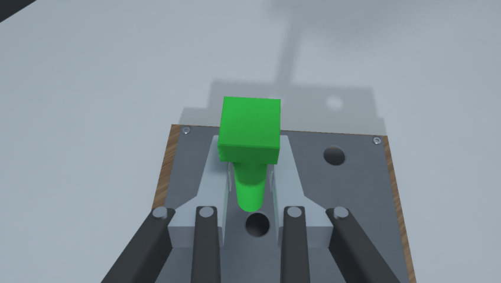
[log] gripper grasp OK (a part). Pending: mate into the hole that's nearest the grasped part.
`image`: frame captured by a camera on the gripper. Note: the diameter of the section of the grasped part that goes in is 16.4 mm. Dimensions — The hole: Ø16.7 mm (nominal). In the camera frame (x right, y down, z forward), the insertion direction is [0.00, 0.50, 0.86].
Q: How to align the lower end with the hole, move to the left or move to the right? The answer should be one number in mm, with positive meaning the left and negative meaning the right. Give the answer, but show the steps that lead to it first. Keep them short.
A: Lower end at [250, 199], hole at [257, 223]
Gap along the axis ≈ 25.5 mm
Pushed straight in, it lands at [250, 211]
Its miss has a component of 7.7 px to the left
Scale that way ≈ 1.44 px/mm
Offset = 7.7 / 1.44 = 5.3 mm
So: -5.3
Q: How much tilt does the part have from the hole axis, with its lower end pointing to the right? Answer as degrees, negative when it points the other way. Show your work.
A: Lower end at [250, 199]
50 mm back along its center line: [250, 164]
If it were straight, that would be at [250, 164]
The difference has a component of 0.1 px to the left
At about 2.08 px/mm, that's 0.1 / 2.08 = 0.0 mm
Its back end leans asin(0.0 / 50) = 0° that way
So: 0
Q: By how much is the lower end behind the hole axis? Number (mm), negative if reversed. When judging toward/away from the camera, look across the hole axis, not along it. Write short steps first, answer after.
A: Lower end at [250, 199], hole at [257, 223]
Gap along the axis ≈ 25.5 mm
Pushed straight in, it lands at [250, 211]
Its miss has a component of 12.3 px away from the viewer
Scale that way ≈ 1.43 px/mm
Offset = 12.3 / 1.43 = 8.6 mm
So: 8.6
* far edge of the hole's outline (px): [258, 212]
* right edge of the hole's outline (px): [269, 224]
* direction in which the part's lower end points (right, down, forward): [0.00, 0.50, 0.86]
